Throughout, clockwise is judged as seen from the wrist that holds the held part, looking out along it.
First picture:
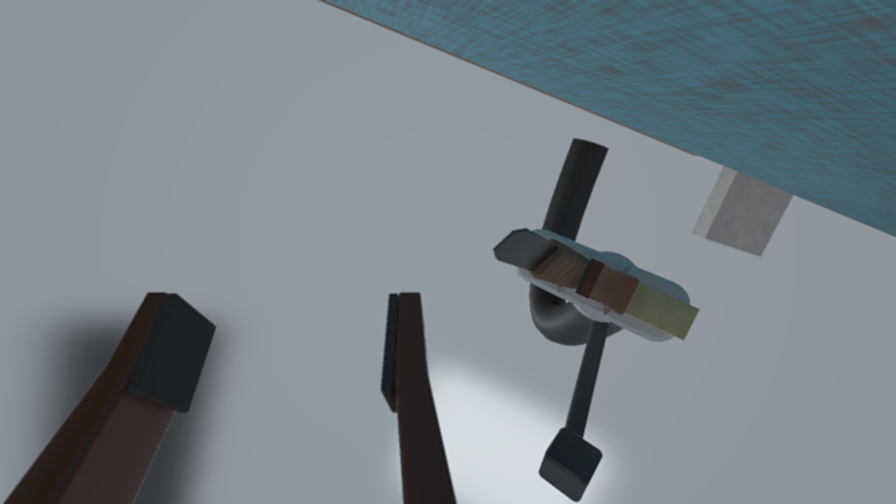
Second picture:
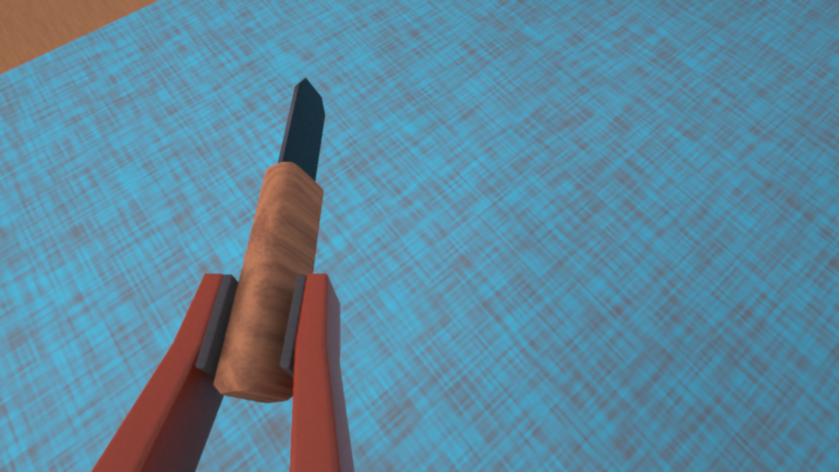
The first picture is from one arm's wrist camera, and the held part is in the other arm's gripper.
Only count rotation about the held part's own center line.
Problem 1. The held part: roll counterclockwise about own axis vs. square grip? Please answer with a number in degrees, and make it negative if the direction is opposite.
25
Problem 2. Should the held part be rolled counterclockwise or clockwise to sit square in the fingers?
Clockwise
